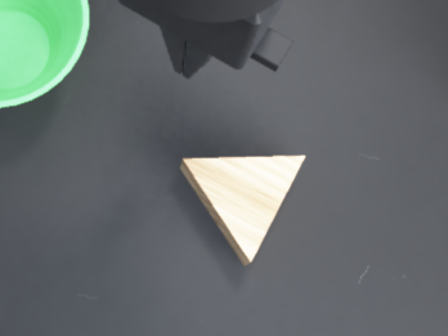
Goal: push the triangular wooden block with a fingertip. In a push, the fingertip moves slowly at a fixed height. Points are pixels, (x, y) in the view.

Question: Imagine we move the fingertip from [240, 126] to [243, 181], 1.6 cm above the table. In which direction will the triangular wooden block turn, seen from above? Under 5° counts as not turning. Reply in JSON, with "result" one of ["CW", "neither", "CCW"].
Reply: {"result": "neither"}
